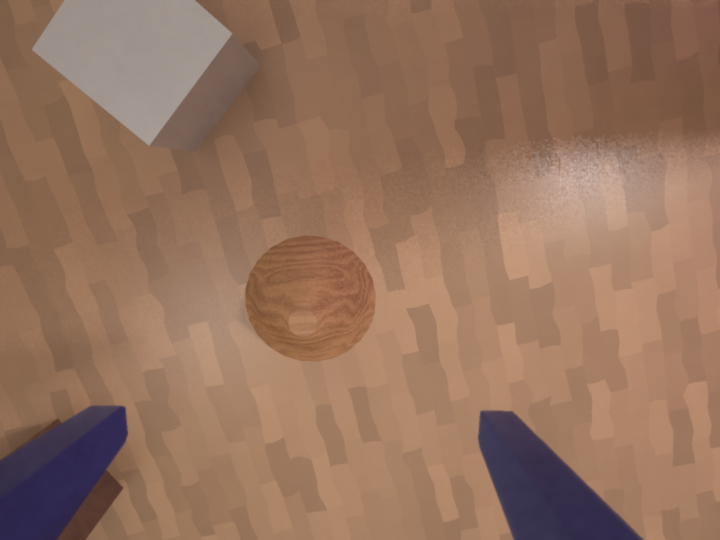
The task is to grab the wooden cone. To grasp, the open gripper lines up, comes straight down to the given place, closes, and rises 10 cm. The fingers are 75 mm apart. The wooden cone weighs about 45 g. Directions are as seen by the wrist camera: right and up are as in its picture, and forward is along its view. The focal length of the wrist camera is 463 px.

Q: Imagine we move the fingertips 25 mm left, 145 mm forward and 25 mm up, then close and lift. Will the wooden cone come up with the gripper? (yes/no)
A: no
